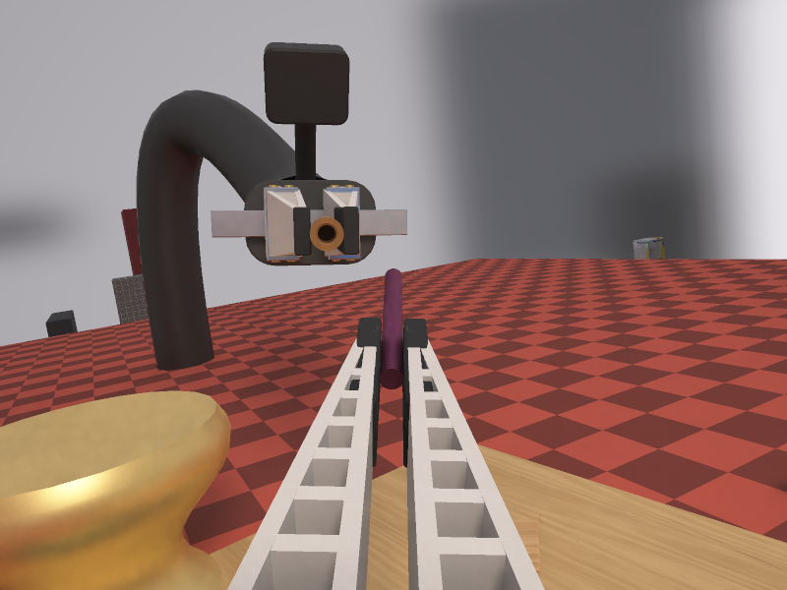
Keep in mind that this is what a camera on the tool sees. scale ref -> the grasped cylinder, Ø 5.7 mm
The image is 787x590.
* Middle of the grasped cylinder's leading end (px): (393, 276)
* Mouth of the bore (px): (326, 234)
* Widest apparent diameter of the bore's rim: 18 px
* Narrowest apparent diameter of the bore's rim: 18 px
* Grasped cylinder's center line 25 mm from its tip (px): (392, 307)
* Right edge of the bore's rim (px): (335, 234)
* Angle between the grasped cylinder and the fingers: 0°
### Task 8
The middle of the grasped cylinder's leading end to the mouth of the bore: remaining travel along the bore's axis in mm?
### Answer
Can't tell exactly from nearly end-on: roughly 0 to 15 mm. A side view would help.
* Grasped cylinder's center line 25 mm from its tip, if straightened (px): (404, 286)
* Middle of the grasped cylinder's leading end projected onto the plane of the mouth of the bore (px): (393, 276)
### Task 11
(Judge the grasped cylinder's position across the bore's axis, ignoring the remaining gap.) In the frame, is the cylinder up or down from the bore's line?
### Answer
It's down from the line in the frame.
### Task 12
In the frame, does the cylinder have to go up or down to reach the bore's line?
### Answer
It has to go up in the frame.
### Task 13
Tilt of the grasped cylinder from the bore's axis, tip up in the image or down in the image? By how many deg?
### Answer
15° up
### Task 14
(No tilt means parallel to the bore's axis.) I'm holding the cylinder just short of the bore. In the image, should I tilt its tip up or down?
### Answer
Down
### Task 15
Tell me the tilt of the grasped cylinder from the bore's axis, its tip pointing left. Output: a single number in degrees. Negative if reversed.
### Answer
-7
